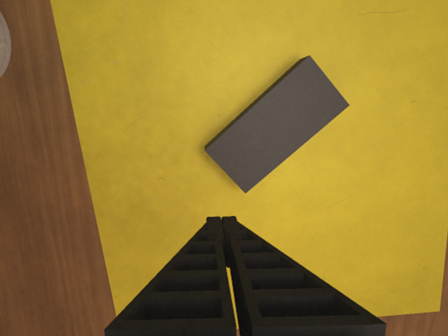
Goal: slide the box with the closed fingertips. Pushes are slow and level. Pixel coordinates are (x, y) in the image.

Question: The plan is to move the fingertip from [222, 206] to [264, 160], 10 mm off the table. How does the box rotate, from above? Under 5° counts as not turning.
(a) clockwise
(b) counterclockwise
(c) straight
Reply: b
